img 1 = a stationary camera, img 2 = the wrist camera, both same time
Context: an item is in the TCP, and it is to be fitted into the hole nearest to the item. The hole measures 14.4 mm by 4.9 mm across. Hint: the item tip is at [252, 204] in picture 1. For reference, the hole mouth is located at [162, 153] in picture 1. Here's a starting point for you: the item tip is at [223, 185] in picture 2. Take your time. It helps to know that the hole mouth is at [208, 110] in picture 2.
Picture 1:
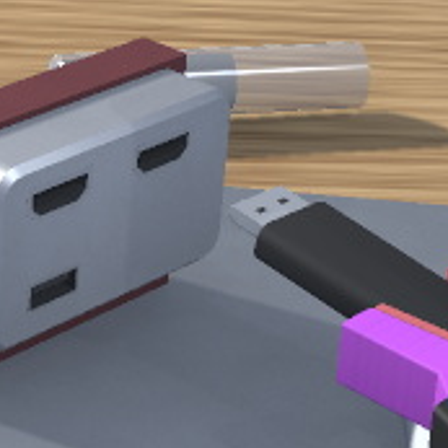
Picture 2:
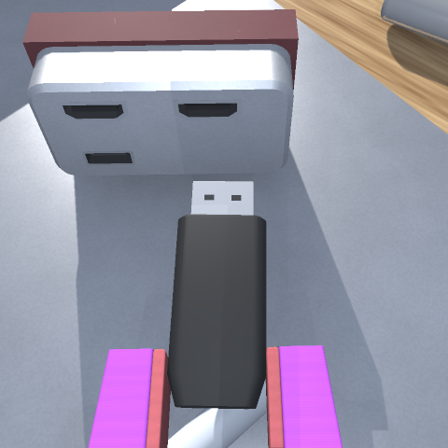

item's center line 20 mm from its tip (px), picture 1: [332, 257]
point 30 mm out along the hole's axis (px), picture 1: [287, 205]
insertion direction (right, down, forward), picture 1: [-0.81, -0.28, 0.51]
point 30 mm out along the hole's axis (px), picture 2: [205, 212]
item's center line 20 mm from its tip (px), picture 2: [220, 267]
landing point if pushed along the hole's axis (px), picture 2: [224, 123]
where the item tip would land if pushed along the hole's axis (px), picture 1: [173, 171]
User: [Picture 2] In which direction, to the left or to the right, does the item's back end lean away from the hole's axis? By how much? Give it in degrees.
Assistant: 1° left
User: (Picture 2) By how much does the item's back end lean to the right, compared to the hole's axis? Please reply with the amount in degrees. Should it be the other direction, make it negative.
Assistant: -1
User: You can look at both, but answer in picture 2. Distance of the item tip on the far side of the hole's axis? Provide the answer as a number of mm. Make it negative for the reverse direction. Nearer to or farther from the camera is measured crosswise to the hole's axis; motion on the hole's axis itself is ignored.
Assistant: 4.6
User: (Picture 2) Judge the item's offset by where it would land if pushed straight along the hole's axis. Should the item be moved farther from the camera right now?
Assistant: No
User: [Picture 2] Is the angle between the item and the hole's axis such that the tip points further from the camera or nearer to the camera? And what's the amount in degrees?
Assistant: 10° nearer
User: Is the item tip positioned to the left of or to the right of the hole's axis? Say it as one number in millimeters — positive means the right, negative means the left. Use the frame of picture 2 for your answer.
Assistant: 4.1
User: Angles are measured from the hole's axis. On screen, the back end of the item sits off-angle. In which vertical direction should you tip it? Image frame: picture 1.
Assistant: Up
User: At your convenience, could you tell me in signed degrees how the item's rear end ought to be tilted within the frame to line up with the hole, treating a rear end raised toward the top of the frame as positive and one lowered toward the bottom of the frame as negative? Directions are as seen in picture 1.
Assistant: +9°
